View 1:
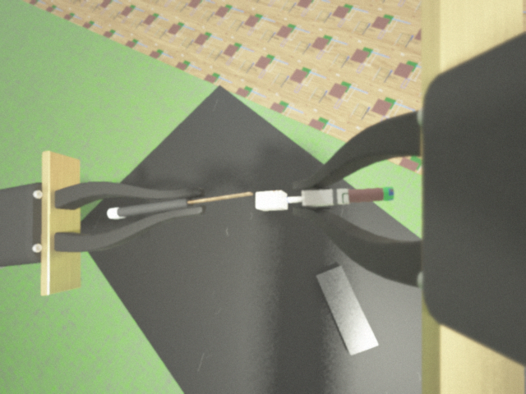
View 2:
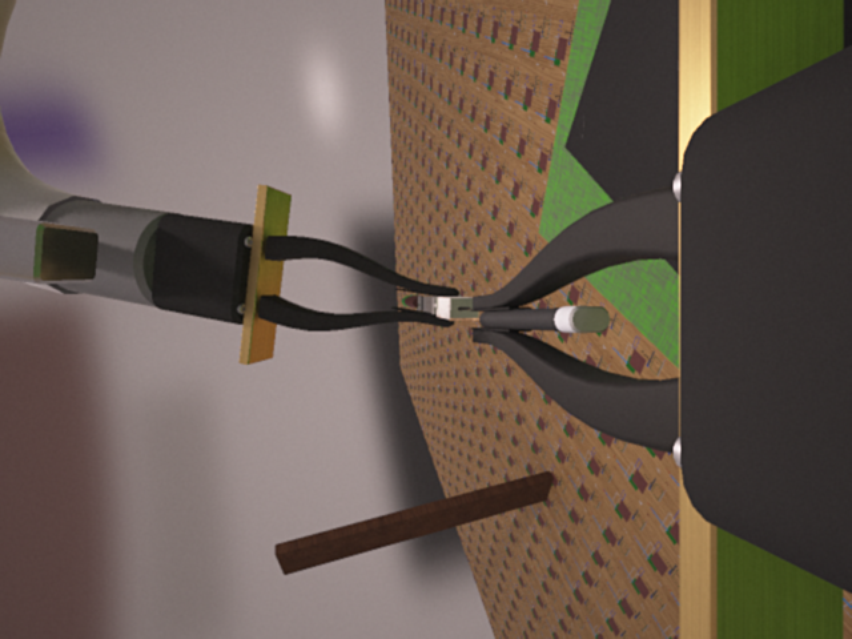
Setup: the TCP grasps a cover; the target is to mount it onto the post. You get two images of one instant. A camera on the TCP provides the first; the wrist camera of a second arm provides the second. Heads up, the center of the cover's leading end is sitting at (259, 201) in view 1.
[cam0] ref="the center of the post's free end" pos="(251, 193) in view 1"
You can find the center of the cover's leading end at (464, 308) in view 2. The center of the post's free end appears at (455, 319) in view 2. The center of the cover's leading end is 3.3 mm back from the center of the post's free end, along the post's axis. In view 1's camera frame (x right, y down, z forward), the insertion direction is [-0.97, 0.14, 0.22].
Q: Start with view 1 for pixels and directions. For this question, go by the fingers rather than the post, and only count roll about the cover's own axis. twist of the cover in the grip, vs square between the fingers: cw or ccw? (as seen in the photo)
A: cw

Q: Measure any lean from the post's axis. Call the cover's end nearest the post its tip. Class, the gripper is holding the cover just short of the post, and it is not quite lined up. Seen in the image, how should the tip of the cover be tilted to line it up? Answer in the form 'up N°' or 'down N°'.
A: down 4°

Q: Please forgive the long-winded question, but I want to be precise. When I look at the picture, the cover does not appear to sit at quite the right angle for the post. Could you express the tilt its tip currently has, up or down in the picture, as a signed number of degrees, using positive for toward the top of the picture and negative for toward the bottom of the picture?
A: +4°

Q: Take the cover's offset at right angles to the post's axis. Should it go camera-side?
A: Yes.

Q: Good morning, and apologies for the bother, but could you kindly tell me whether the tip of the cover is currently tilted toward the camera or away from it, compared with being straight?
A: Away

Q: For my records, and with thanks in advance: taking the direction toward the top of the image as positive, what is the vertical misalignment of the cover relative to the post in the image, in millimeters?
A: -5.5 mm

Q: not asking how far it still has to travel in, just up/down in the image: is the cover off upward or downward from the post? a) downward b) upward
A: a
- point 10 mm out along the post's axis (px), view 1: (268, 191)
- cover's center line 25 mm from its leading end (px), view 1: (301, 199)
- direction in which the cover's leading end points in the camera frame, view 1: [-0.95, 0.06, 0.31]
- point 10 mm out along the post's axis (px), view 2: (448, 319)
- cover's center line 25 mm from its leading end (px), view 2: (442, 305)
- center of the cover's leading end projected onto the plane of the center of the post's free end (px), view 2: (467, 308)
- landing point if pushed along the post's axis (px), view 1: (254, 202)
